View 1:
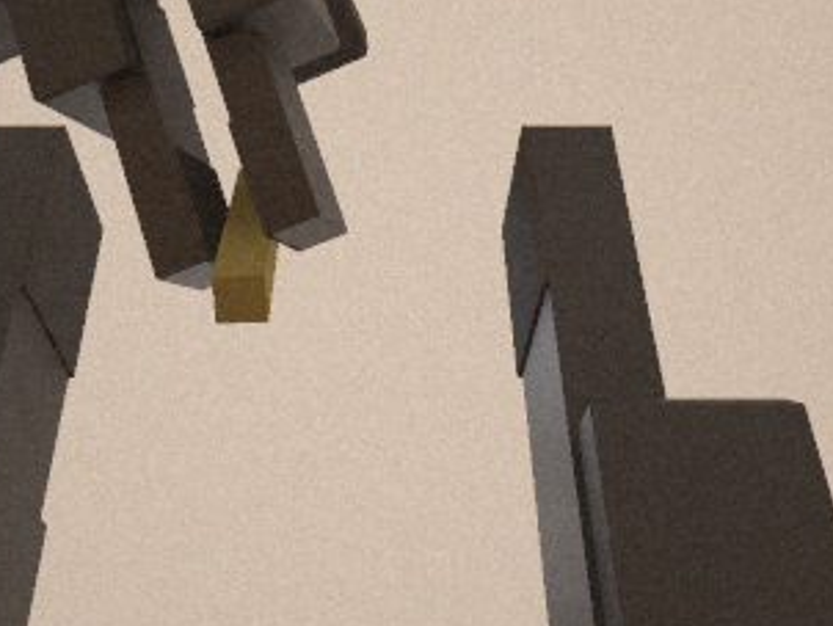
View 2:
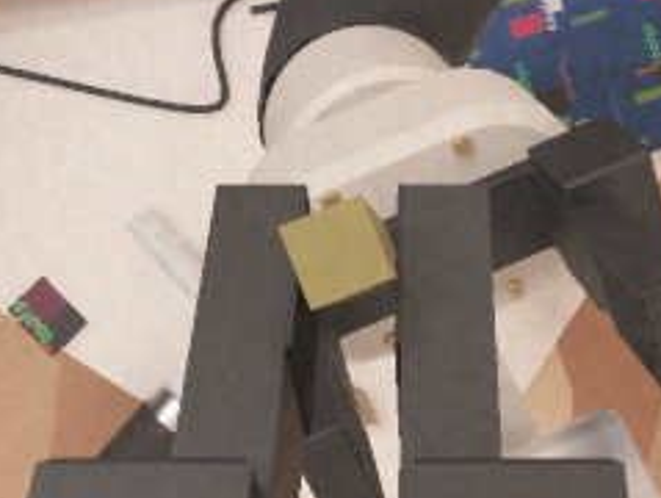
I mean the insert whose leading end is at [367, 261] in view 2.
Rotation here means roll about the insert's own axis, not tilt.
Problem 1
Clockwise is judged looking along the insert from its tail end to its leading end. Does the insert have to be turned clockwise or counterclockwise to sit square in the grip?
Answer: Clockwise
